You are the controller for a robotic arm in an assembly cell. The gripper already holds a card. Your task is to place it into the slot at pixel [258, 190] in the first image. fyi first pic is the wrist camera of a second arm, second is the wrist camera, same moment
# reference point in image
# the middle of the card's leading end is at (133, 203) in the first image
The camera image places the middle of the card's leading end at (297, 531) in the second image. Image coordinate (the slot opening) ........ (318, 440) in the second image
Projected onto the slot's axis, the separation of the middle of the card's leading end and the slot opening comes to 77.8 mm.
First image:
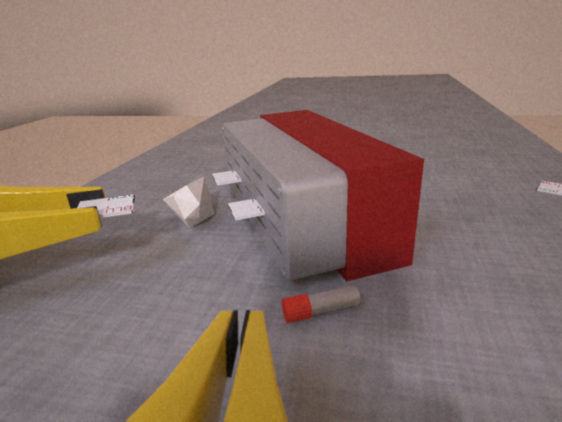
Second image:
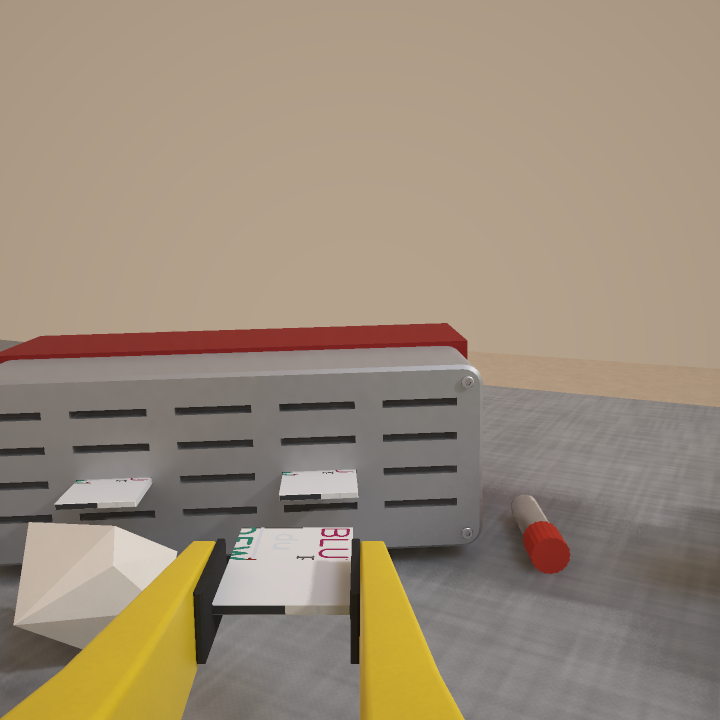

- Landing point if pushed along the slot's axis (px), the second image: (308, 428)
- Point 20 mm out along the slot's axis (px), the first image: (228, 195)
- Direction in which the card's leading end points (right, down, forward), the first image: [0.96, -0.15, 0.24]
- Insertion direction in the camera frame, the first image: [0.95, -0.18, 0.27]
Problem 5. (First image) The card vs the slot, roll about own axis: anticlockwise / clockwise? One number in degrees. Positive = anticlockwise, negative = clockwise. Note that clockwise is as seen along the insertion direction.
-1
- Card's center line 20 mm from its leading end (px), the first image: (98, 208)
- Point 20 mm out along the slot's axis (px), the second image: (317, 461)
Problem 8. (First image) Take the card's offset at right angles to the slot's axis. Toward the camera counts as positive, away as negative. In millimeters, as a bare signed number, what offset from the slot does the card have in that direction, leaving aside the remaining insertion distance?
-1.3
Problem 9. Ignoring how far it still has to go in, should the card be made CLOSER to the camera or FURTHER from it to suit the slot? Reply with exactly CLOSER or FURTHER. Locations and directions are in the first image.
CLOSER
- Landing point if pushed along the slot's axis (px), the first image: (256, 183)
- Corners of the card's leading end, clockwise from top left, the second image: (242, 527), (352, 527), (352, 536), (242, 536)
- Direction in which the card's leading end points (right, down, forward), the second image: [0.00, -0.18, 0.98]
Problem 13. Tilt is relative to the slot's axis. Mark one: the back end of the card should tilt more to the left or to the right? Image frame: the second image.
right
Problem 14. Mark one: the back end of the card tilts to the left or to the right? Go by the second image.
left
